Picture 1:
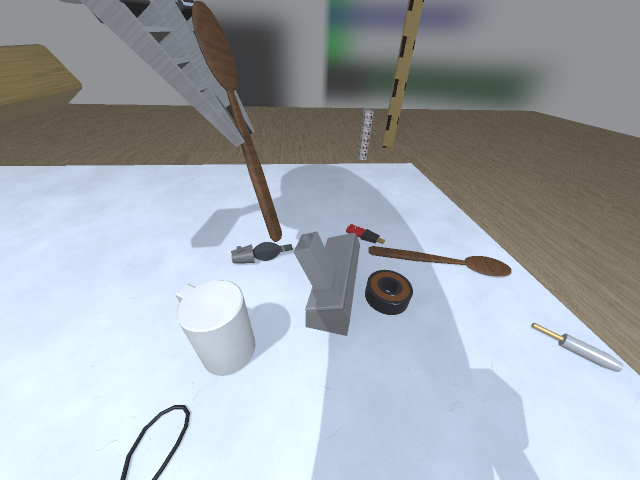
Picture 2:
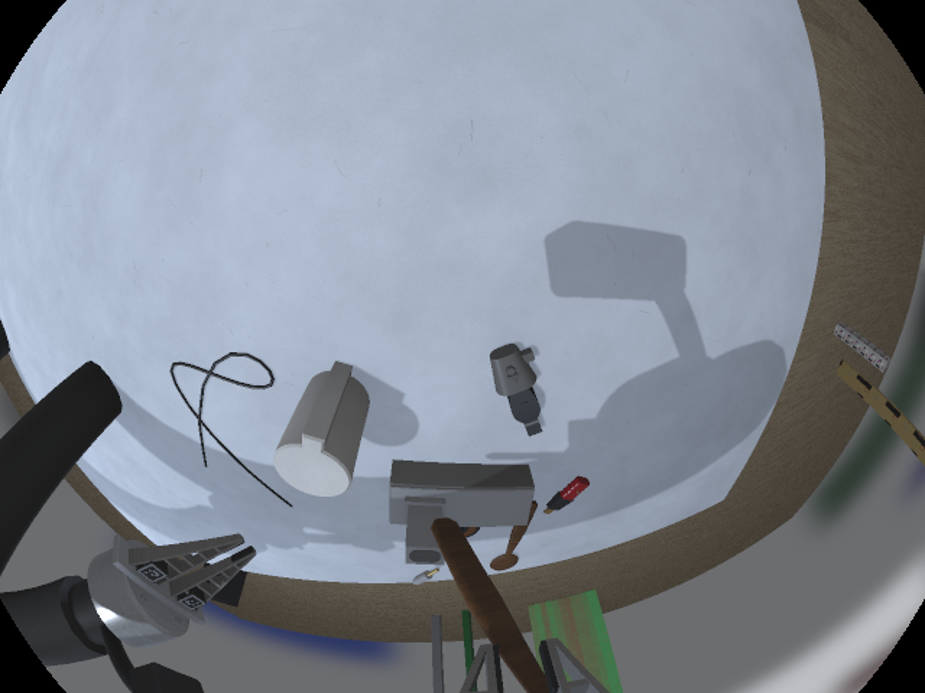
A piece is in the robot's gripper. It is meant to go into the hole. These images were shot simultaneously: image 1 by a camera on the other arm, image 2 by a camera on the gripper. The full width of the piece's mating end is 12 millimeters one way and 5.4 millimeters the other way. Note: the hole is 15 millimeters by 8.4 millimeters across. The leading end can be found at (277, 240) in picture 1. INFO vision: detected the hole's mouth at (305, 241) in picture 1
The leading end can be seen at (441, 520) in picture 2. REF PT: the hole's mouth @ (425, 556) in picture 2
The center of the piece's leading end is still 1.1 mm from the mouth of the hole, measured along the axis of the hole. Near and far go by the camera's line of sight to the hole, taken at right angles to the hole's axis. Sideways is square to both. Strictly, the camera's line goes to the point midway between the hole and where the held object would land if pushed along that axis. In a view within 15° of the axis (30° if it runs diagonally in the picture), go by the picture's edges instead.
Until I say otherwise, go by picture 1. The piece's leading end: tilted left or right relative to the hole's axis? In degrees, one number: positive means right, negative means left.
-11
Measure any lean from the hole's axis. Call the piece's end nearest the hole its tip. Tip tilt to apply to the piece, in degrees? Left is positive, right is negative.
-11°
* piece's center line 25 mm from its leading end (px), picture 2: (461, 560)
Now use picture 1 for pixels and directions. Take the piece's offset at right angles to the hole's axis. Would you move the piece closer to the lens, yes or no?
Yes
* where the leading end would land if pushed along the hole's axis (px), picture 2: (441, 519)
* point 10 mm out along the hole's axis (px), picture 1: (299, 228)
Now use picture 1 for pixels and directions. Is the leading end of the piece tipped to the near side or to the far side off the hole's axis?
near side
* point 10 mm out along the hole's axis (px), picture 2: (425, 570)
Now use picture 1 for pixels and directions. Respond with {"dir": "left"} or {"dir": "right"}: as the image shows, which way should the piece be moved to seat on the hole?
{"dir": "right"}
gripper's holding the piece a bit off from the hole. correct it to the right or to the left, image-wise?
to the right
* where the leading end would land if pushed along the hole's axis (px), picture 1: (278, 241)
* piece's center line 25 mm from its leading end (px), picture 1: (266, 205)
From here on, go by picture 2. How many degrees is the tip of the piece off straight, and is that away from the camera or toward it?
5°, toward the camera
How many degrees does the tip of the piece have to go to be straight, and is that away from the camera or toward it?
5°, away from the camera
